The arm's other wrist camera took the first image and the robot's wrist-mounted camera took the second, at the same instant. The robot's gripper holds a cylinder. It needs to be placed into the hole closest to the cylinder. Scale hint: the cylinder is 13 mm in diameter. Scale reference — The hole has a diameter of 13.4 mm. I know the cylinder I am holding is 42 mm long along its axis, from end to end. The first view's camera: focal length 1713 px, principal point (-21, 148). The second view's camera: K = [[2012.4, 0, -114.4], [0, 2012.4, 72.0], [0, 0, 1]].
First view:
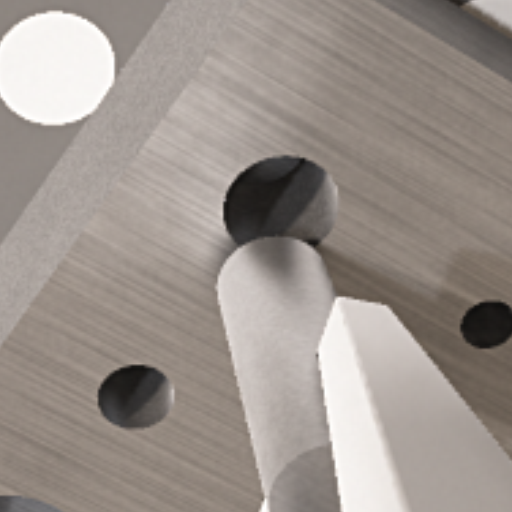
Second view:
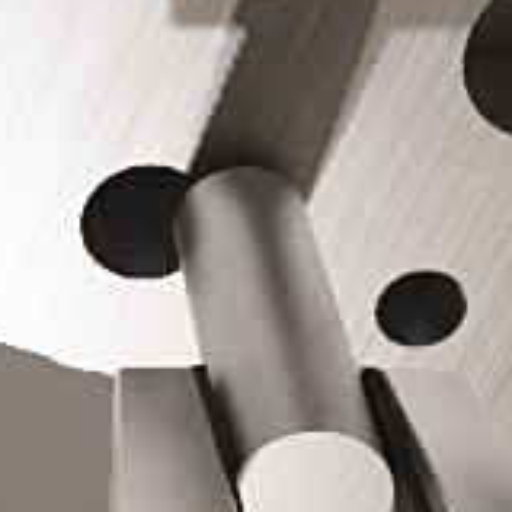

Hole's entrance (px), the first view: (280, 208)
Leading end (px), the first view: (273, 286)
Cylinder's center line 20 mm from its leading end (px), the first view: (300, 377)
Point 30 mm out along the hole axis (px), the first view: (329, 347)
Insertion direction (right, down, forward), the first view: [0.00, -0.43, 0.90]
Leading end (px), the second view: (240, 224)
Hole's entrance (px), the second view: (146, 223)
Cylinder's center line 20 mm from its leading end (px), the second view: (270, 339)
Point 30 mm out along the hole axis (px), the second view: (188, 396)
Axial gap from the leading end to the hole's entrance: 2.4 mm
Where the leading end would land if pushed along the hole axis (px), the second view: (236, 212)
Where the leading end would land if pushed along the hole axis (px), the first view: (270, 275)
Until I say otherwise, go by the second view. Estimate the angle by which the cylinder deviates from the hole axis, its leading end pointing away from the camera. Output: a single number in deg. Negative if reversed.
-1
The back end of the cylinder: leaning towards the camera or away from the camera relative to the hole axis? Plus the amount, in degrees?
1° away
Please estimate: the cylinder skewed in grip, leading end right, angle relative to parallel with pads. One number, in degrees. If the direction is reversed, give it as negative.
1
